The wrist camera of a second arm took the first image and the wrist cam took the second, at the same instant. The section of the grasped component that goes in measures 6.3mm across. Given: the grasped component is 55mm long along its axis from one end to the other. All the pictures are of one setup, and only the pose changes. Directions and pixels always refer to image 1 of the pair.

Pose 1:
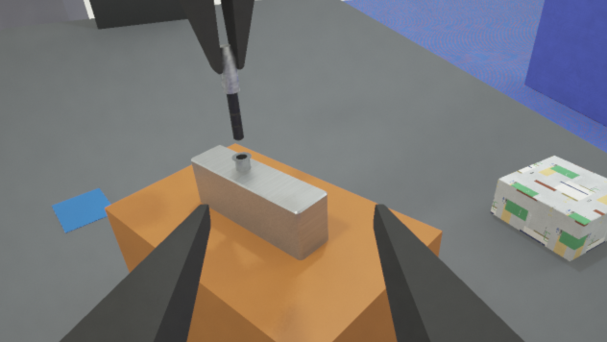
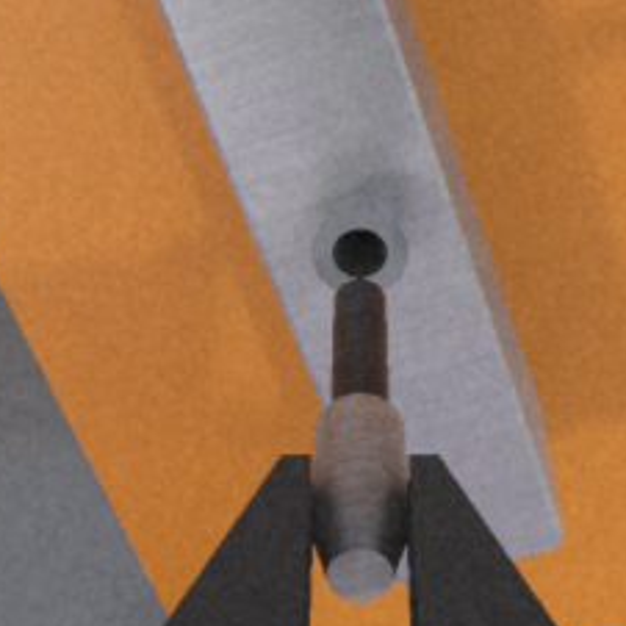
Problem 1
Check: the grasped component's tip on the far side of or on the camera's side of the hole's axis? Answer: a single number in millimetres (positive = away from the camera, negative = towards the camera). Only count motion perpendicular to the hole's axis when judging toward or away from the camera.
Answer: 0
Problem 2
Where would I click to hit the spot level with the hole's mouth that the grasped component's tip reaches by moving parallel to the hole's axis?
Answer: (241, 156)
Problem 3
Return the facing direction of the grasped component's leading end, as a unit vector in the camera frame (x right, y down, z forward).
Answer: [0.07, 0.82, 0.57]

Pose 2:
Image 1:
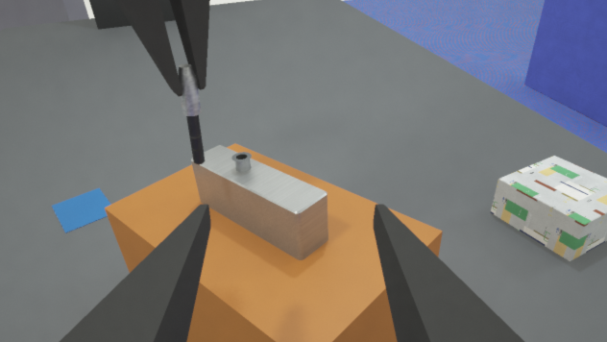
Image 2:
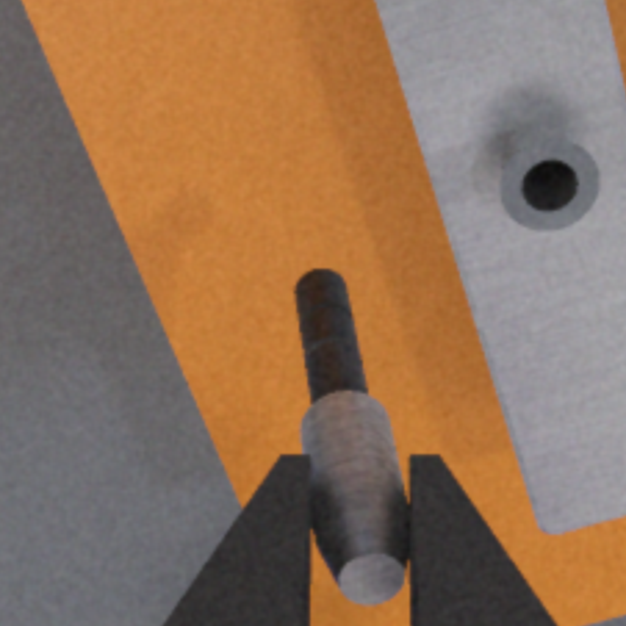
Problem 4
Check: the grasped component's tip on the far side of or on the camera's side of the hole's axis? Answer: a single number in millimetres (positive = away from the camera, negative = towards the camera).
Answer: -16
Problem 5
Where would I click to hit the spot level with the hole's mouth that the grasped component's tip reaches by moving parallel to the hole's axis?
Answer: (202, 176)
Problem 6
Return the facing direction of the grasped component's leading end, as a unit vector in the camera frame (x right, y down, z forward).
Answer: [0.01, 0.83, 0.56]

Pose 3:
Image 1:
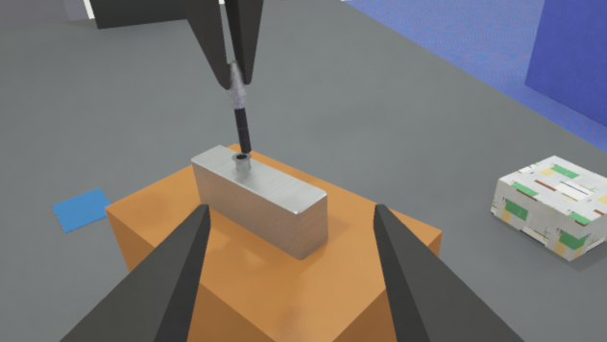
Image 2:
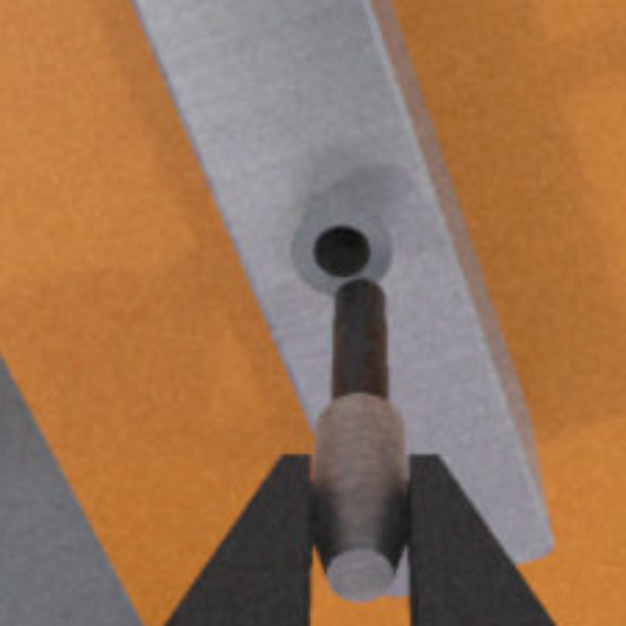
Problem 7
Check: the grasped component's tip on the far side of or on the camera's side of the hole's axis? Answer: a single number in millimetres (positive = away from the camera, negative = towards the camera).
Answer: -3
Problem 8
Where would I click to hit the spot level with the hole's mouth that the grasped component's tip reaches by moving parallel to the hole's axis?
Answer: (247, 158)
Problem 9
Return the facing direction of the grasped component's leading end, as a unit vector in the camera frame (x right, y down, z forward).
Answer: [0.08, 0.81, 0.57]
